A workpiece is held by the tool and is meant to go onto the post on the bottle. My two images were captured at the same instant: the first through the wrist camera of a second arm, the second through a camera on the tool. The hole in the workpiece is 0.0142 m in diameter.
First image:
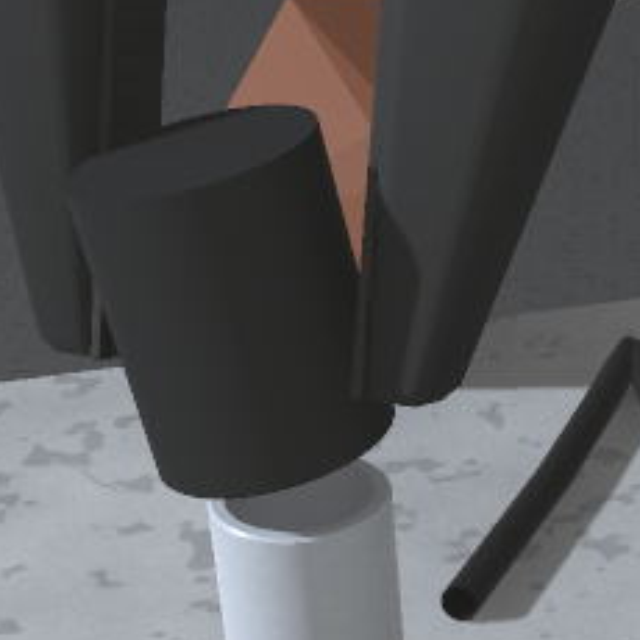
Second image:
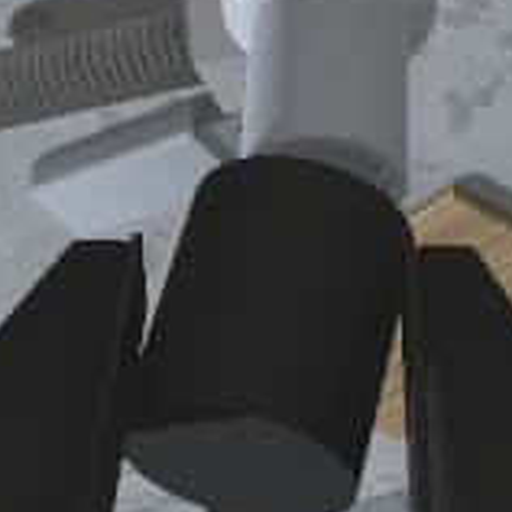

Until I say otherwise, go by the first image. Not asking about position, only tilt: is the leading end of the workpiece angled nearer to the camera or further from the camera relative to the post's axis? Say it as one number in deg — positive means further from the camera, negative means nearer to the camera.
-5
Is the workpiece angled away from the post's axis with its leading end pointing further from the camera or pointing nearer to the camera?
Nearer
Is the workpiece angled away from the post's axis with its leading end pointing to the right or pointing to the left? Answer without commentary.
Right
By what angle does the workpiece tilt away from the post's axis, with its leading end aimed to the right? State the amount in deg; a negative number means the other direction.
10
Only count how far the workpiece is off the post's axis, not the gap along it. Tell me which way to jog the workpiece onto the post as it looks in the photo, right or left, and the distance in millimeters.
Right, 1 millimeter
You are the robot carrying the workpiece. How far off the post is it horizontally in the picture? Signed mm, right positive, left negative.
-1 mm
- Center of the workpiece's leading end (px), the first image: [277, 443]
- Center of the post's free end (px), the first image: [299, 493]
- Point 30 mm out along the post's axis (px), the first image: [256, 87]
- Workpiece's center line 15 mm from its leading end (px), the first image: [218, 247]
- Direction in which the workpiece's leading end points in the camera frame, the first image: [0.22, 0.81, 0.54]
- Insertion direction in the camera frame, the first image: [0.05, 0.79, 0.61]
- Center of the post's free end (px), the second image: [323, 186]
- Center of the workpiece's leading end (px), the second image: [303, 224]
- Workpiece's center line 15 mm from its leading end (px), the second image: [257, 387]
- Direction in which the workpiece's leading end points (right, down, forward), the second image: [0.22, -0.75, 0.62]
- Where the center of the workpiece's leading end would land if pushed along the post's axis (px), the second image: [305, 185]
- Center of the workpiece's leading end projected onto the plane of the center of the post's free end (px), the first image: [282, 489]
